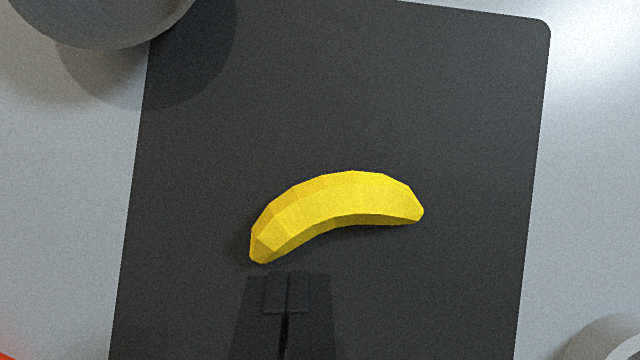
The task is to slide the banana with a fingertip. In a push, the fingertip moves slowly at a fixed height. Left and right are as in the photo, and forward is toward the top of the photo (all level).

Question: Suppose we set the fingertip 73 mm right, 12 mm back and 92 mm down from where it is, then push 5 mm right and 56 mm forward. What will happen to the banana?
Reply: It slides, and turns counterclockwise by about 30° (seen from above).
